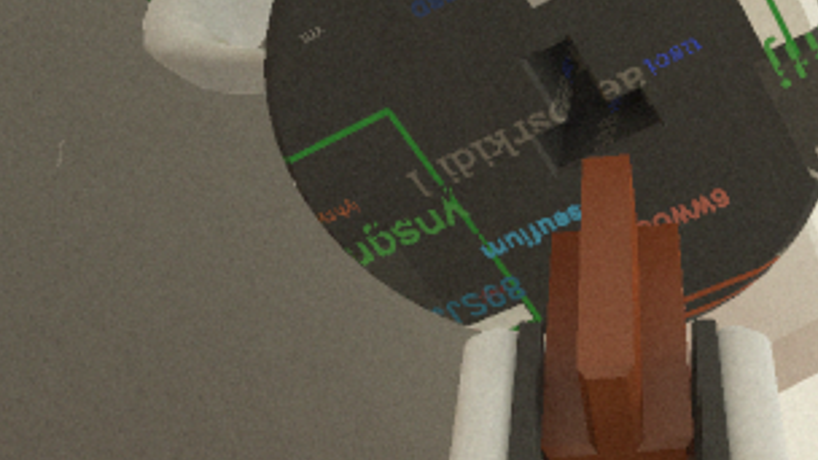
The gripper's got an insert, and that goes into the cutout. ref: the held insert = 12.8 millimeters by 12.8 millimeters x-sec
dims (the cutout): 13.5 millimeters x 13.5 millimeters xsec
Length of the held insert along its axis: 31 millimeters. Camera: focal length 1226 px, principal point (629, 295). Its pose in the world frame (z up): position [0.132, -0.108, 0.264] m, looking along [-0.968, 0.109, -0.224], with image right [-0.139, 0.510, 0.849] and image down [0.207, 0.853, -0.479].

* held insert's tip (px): (612, 205)
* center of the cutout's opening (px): (577, 100)
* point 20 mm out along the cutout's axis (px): (556, 195)
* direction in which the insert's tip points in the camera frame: [-0.01, -0.64, 0.76]
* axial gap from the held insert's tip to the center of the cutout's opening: 18.3 mm
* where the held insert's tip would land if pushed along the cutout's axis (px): (625, 119)
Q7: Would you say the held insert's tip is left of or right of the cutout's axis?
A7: right
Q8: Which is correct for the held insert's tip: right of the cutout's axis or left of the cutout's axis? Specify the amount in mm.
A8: right, 5.7 mm
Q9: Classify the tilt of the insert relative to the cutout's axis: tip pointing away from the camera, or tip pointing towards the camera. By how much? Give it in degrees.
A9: towards, 3°
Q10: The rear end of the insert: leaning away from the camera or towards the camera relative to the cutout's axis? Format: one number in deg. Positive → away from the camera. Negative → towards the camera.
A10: 3
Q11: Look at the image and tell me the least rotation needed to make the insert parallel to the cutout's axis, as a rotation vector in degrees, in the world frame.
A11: [-2, 2, -6]
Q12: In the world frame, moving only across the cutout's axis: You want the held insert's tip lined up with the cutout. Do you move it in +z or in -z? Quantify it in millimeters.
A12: -z, 3.5 mm
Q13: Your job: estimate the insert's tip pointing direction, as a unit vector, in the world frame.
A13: [-0.87, -0.47, 0.12]
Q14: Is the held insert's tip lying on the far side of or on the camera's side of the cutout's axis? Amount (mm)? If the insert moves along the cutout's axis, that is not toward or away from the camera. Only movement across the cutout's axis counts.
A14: far side, 1.1 mm
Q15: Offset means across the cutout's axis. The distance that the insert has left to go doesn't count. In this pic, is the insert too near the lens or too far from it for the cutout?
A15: Too far
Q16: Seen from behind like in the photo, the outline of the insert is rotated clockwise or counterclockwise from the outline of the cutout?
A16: clockwise
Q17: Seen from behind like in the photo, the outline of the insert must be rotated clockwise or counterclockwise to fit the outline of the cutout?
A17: counterclockwise
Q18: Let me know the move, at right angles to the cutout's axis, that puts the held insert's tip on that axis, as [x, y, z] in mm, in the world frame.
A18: [1.3, -4.5, -3.5]
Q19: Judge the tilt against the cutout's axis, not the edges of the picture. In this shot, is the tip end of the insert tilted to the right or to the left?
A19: It's tilted to the left.
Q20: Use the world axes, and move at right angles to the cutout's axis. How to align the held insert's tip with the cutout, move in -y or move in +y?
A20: -y
